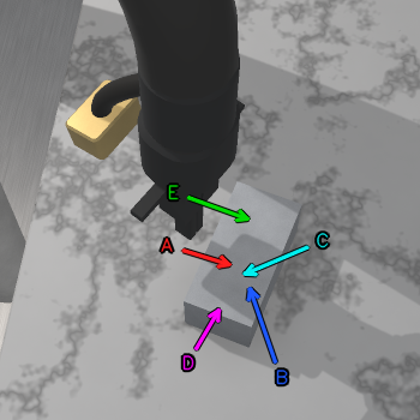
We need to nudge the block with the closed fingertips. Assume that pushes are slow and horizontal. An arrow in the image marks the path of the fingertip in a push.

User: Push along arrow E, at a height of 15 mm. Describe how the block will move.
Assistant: It slides, and turns clockwise by about 15° (seen from above).
